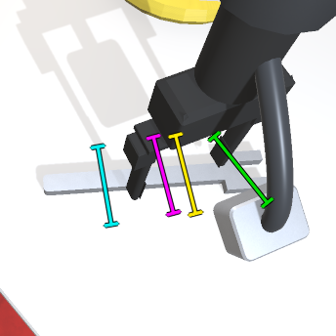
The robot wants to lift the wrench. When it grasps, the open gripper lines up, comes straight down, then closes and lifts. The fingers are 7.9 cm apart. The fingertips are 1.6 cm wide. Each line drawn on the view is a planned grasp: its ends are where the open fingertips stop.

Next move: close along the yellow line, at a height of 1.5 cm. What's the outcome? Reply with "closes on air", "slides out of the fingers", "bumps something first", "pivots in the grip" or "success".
closes on air
